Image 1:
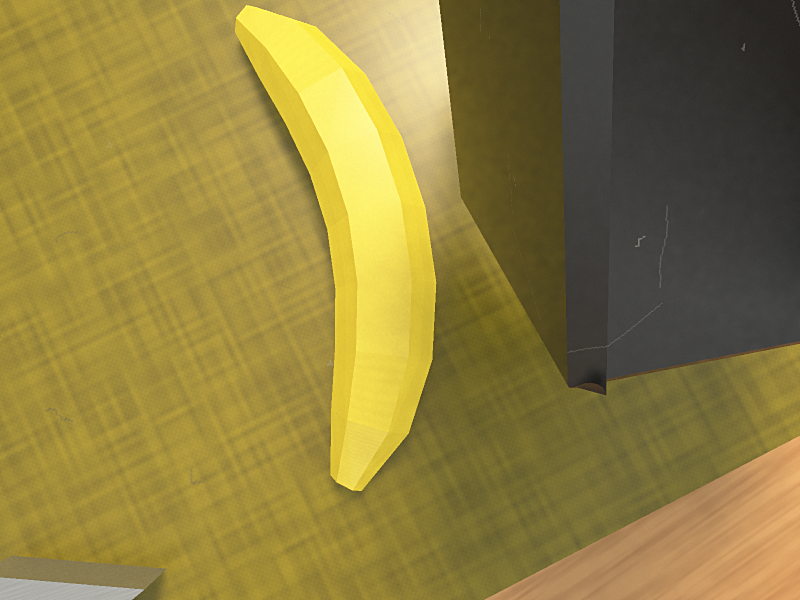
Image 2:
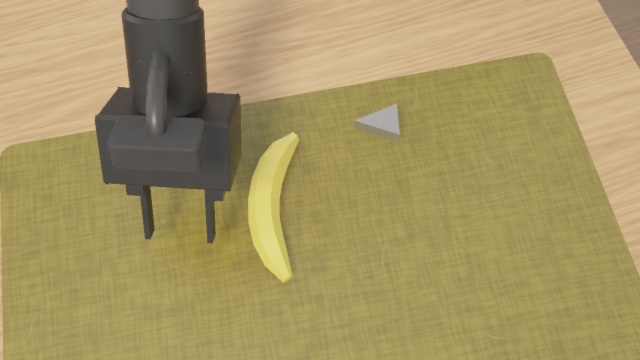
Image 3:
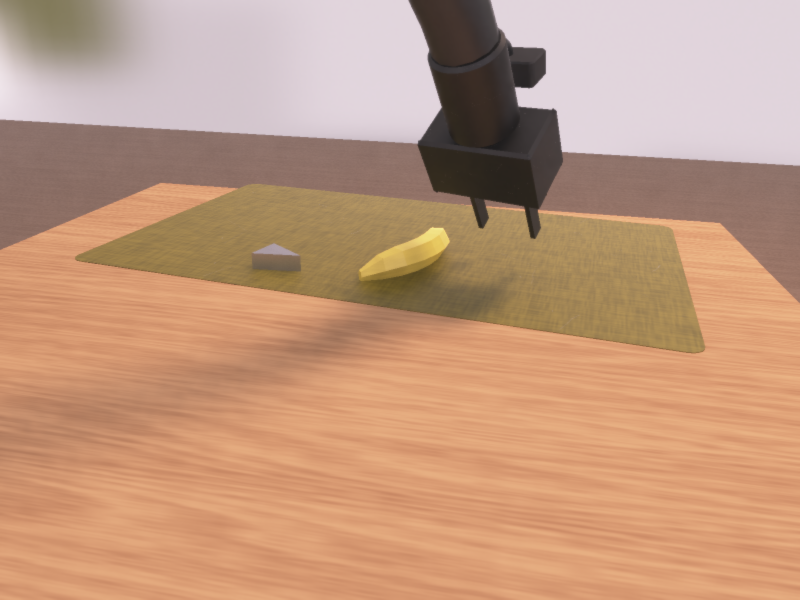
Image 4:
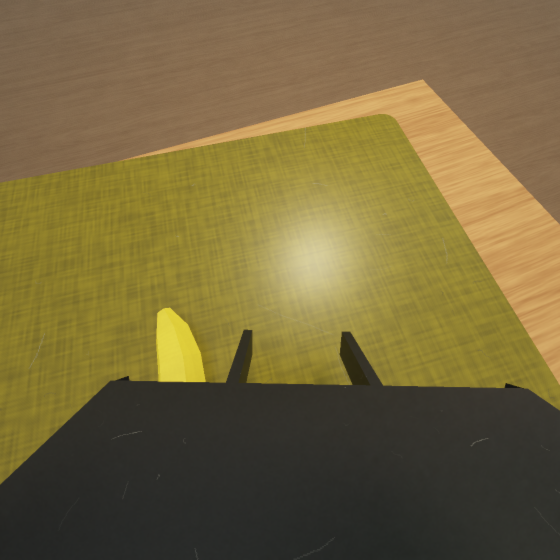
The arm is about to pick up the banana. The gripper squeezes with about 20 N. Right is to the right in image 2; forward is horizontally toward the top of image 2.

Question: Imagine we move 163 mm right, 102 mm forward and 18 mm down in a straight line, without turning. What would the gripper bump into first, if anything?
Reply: The banana
